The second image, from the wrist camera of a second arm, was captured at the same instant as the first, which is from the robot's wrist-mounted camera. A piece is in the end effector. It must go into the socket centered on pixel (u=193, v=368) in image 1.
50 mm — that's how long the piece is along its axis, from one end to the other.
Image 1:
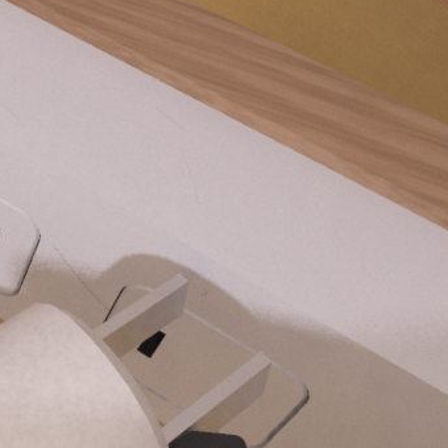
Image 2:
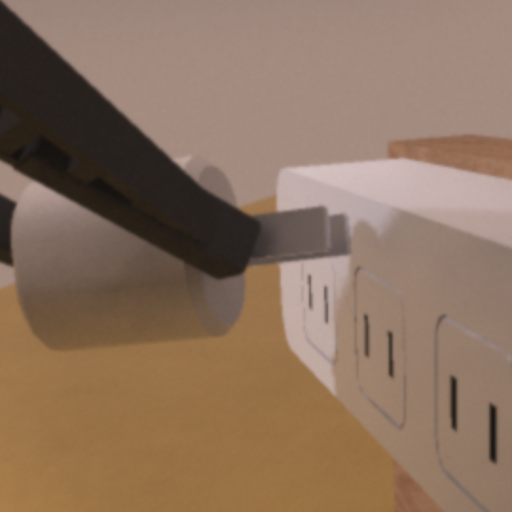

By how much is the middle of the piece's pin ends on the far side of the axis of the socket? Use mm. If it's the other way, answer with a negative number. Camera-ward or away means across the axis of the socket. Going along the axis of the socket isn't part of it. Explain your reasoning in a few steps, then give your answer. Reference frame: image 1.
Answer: Image 1: leading end at [222, 329], socket at [193, 368]
Image 2: leading end at [339, 231], socket at [378, 345]
Let g be the gap along the axis, d the offset away from image 1's camera, and s the offset to the right in image 1
s ≈ 1.8 mm
In image 1 it looks -5.4 mm out along the axis: 0.83 g + 0.55 d = -5.4
In image 2 it looks -17.4 mm across the axis (down is positive): 1.0 d + 0.08 s = -17.4
Solving: g = 5.1 mm, d = -17.5 mm
Answer: -17.5
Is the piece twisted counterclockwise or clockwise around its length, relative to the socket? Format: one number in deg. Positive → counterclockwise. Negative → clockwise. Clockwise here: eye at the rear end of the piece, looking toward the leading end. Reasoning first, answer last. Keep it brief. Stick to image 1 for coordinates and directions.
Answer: Across its leading end, its midline runs from [179, 288] to [269, 376]
Matched to the socket, that would run from [181, 280] to [265, 384]
So it's rolled about 14° counterclockwise
Answer: 14
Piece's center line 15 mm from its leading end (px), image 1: [128, 398]
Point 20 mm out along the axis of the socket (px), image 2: [249, 358]
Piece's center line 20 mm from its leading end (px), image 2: [213, 246]
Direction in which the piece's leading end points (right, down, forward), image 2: [0.93, -0.06, -0.36]
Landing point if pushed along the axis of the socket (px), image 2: [373, 228]
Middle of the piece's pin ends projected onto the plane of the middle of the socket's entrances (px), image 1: [233, 296]
